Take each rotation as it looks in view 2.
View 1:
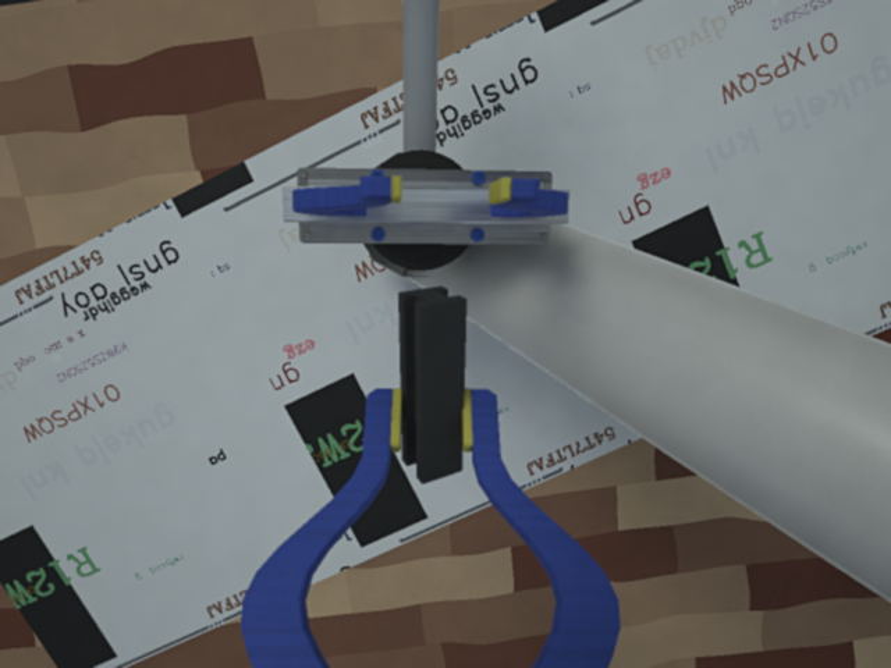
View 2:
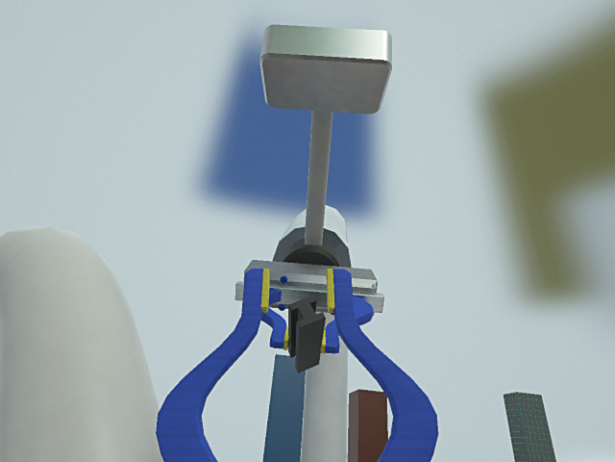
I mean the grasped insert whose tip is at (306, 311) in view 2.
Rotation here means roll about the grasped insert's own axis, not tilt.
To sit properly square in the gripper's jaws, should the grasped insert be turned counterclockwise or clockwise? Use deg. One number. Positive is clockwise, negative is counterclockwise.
28.7
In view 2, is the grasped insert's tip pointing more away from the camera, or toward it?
toward
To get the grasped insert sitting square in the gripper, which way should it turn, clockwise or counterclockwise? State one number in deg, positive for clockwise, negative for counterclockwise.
28.7
